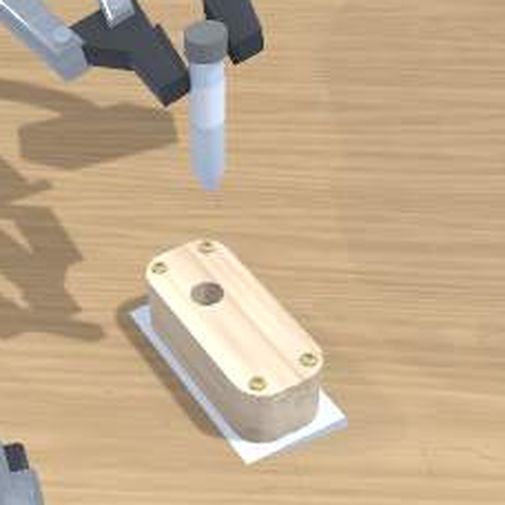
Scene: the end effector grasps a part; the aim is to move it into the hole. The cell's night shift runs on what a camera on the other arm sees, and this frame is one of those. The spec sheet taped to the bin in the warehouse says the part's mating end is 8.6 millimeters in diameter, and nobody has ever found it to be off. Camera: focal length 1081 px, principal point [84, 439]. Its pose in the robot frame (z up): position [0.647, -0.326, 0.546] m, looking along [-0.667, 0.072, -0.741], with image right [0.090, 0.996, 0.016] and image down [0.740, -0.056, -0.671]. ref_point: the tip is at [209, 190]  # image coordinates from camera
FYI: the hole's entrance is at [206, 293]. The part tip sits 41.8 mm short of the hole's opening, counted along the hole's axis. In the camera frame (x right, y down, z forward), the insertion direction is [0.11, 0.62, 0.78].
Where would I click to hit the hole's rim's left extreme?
[189, 294]
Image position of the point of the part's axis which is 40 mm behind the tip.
[205, 57]
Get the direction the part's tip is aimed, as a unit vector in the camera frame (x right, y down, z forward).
[0.11, 0.62, 0.78]
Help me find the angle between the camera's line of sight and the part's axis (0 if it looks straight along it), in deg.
51°
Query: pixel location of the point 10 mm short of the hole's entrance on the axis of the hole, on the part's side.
[205, 269]
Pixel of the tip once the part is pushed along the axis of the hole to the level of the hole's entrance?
[212, 301]
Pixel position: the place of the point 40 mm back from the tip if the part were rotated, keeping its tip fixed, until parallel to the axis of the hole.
[205, 57]
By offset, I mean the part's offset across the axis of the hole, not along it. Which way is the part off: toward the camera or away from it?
Toward the camera, 3.5 mm.
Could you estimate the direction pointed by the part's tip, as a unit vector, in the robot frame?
[-0.05, 0.13, -0.99]
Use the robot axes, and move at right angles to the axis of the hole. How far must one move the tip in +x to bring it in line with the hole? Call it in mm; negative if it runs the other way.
-3.7
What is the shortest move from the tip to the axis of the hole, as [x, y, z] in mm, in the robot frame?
[-3.7, -1.1, 0.0]
